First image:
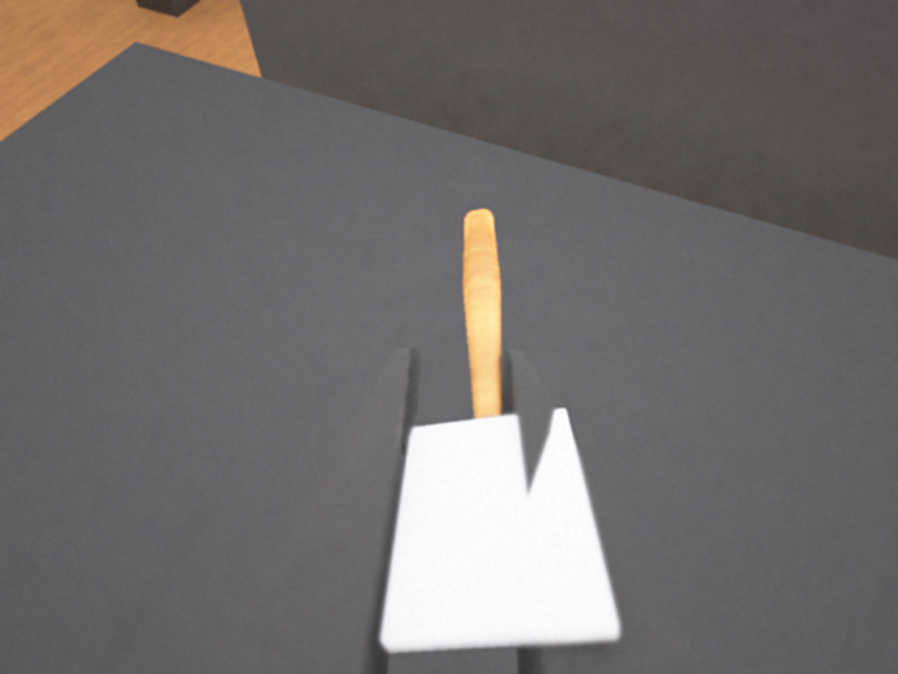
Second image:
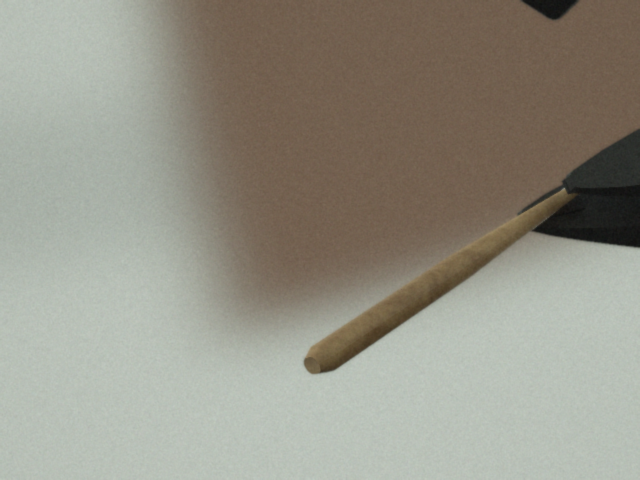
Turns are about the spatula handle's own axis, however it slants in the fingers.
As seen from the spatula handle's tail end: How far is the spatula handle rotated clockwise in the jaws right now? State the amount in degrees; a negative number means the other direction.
-12.1
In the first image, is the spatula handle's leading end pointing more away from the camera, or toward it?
Away
